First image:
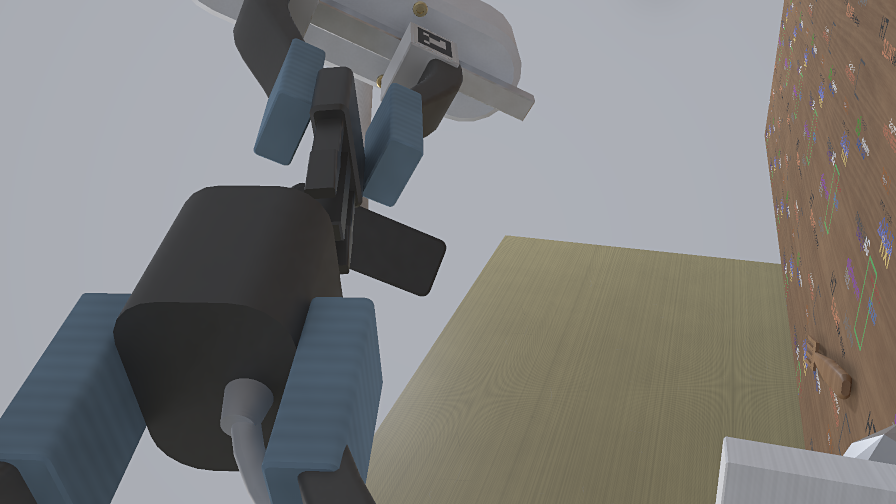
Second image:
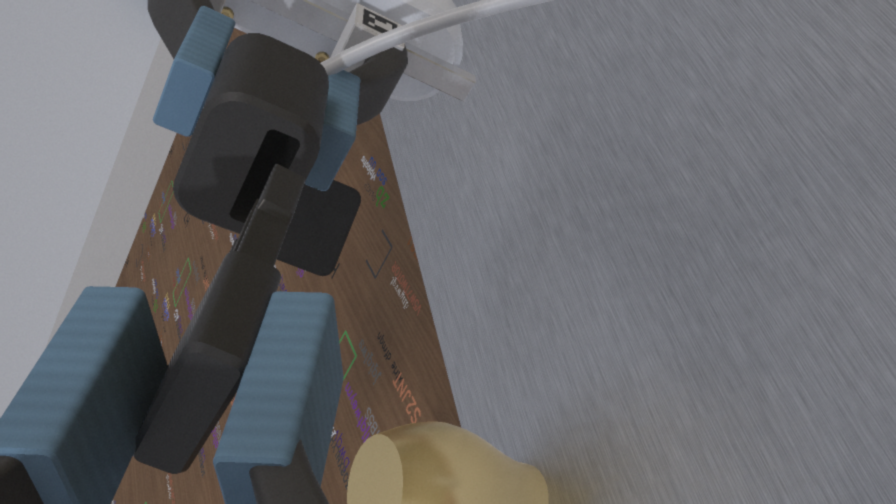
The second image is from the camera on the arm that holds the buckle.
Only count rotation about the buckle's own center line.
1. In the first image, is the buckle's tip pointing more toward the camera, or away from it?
toward
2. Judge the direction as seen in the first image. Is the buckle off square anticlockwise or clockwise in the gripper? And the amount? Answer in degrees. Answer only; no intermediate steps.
anticlockwise, 31 degrees
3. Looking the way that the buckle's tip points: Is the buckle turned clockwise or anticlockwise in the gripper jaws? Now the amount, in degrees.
clockwise, 31 degrees
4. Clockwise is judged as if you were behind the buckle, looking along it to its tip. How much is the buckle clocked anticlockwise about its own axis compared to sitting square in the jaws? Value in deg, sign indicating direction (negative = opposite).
-31
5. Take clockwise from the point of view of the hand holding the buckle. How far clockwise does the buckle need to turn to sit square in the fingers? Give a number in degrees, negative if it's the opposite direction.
-31
